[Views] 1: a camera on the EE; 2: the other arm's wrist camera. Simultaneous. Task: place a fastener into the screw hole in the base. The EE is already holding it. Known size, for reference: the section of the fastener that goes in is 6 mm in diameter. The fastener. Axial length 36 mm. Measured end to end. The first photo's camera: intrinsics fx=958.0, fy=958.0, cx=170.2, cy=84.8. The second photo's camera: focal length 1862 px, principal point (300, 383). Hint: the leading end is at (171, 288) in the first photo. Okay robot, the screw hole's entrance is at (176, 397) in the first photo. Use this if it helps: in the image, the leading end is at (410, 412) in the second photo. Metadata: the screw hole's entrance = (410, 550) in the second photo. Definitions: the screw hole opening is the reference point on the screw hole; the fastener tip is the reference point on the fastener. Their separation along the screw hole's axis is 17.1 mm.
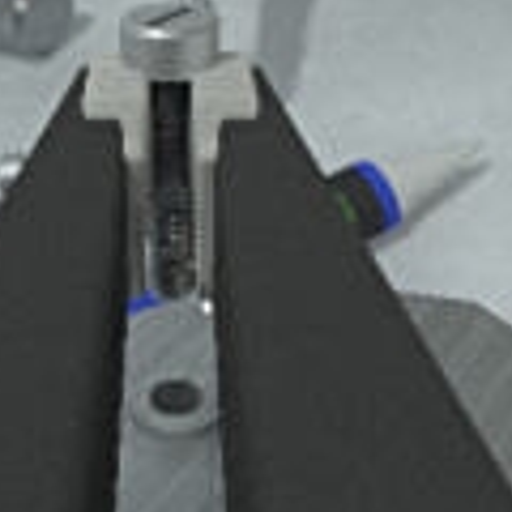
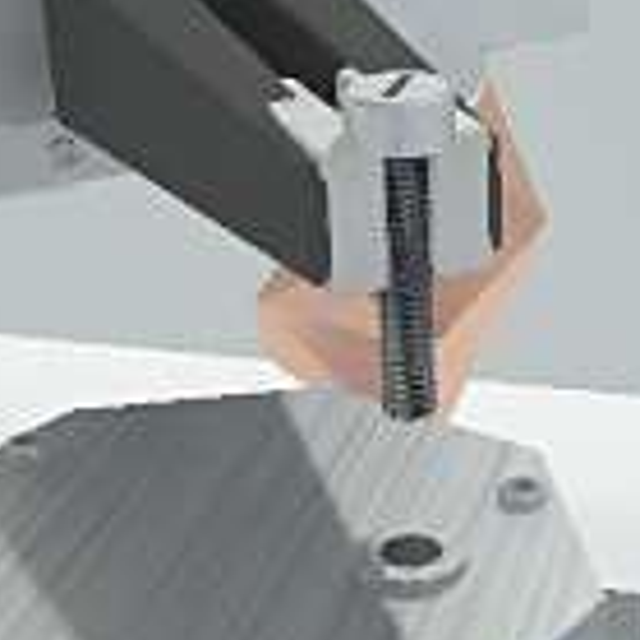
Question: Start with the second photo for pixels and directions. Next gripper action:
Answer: Shift the fastener 0.6 mm left. Then slide it straight in.
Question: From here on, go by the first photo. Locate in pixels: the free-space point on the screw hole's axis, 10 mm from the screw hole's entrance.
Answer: (176, 335)
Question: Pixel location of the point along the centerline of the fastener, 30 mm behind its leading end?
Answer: (170, 66)
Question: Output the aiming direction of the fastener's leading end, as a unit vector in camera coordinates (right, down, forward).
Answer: [0.00, 0.93, 0.38]
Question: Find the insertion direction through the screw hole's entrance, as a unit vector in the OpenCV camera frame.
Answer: [0.00, 0.93, 0.38]
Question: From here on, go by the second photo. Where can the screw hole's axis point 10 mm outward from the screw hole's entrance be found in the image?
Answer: (407, 471)
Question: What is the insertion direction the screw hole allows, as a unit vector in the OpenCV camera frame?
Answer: [0.06, 0.90, 0.43]
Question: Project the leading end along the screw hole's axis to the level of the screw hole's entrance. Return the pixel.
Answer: (416, 549)
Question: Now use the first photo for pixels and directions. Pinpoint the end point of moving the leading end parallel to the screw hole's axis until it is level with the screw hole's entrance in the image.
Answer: (171, 397)
